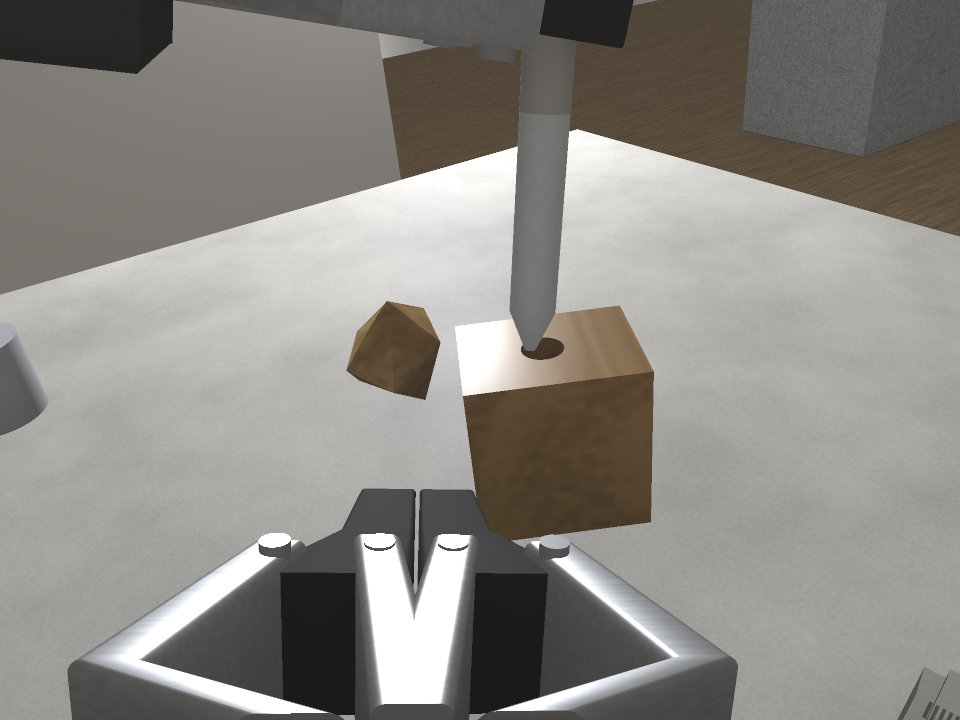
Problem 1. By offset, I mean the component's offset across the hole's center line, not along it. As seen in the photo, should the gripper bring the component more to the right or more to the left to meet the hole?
It should bring it more to the right.

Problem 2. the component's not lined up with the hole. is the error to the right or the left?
to the left

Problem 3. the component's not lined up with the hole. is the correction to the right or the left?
to the right

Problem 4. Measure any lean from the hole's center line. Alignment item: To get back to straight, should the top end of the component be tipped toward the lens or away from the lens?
The top end should be tipped 7.1° toward the lens.

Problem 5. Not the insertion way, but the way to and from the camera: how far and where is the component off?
17.1 mm too close to the camera

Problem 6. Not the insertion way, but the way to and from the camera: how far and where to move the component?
17.1 mm farther from the camera

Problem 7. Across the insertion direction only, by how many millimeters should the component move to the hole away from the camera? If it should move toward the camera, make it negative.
+17.1 mm

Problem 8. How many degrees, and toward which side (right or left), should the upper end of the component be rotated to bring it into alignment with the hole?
7.2° to the left

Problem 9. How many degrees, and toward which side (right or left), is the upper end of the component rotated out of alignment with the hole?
7.2° to the right

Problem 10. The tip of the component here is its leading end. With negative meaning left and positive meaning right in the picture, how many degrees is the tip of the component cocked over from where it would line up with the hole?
-7.2°
